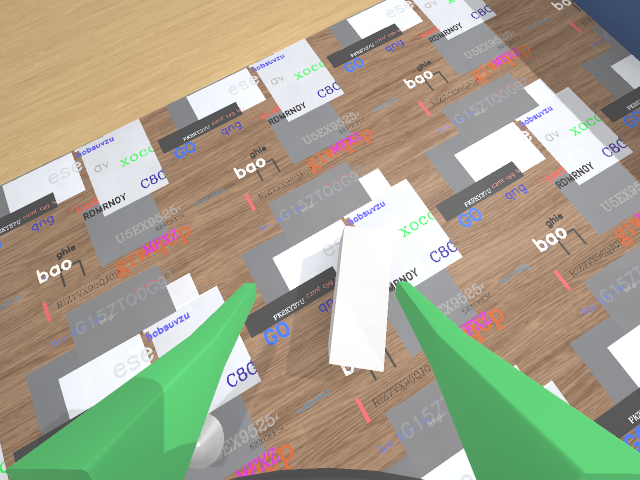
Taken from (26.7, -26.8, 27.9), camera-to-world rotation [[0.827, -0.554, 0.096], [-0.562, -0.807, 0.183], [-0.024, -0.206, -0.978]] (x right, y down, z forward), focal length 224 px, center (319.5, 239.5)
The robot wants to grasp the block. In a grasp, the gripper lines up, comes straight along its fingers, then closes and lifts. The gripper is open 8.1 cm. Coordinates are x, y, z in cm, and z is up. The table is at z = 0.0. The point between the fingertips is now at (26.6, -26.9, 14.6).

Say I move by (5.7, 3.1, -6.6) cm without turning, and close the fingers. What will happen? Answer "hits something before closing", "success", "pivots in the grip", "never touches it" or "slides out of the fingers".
never touches it

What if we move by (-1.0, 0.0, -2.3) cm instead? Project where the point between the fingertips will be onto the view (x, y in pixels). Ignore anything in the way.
(313, 297)

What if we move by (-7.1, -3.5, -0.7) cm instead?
(255, 416)

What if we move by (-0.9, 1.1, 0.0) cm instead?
(301, 281)

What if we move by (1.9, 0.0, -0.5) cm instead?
(351, 270)

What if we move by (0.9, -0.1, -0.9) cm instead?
(338, 281)

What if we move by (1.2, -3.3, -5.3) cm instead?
(361, 314)

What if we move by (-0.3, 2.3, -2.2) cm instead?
(302, 262)
